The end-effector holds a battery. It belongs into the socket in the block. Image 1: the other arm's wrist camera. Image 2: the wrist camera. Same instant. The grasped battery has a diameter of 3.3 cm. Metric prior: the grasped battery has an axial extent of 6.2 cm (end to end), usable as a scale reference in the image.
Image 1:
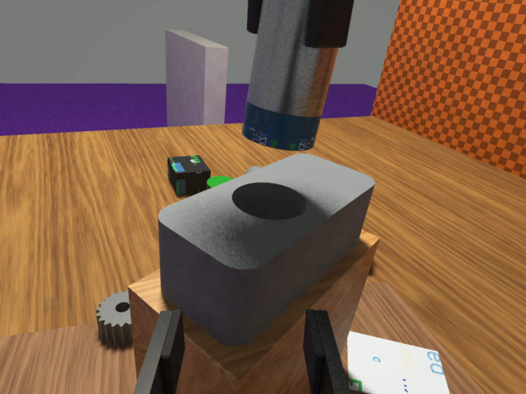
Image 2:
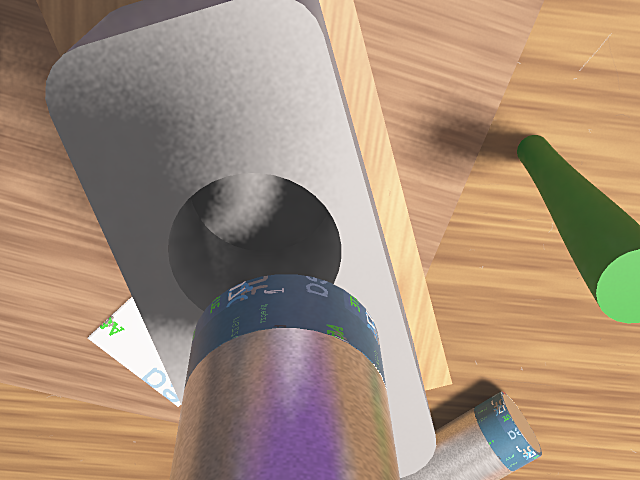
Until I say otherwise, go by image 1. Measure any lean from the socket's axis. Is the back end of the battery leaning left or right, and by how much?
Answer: Right, 3.9°
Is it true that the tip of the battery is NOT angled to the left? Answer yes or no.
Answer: no
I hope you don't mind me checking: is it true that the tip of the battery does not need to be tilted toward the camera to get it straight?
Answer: Yes
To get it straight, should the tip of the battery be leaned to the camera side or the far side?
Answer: Lean it 3.7° to the far side.
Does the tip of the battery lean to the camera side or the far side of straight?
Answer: It leans to the camera side, by 3.7°.
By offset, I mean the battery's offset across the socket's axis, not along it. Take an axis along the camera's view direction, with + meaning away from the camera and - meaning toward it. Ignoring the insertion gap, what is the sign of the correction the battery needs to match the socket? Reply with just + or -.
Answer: -
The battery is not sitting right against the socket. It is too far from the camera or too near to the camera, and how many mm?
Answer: Too far from the camera, by 8.4 mm.
